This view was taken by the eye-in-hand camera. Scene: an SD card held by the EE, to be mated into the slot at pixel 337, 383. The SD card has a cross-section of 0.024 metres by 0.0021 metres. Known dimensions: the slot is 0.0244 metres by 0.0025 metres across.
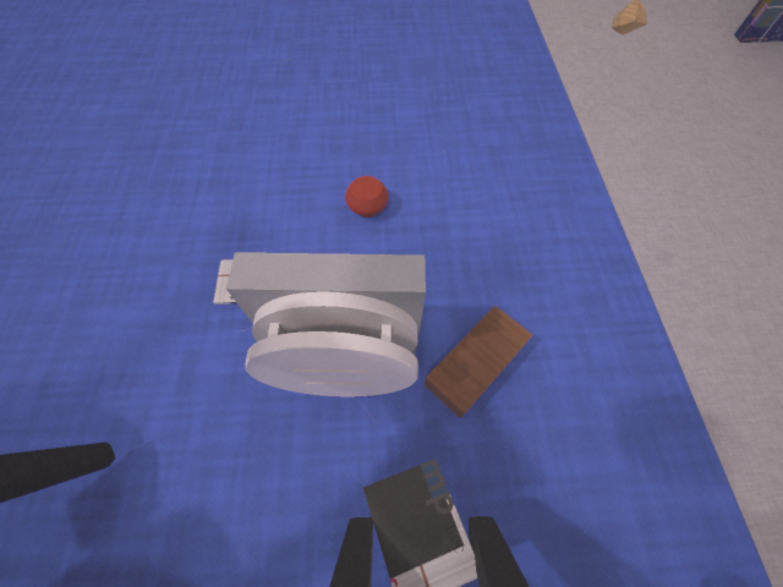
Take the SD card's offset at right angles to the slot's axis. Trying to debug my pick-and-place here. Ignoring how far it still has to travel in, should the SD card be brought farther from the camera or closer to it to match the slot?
Farther
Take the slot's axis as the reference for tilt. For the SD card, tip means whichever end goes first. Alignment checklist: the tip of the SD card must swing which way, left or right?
right
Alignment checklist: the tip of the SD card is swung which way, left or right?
left
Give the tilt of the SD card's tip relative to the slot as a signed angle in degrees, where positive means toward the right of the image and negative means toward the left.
-21°
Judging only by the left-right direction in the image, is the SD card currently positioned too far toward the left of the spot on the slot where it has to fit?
No
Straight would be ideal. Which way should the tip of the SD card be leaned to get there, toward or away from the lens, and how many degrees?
Toward the lens, 7°
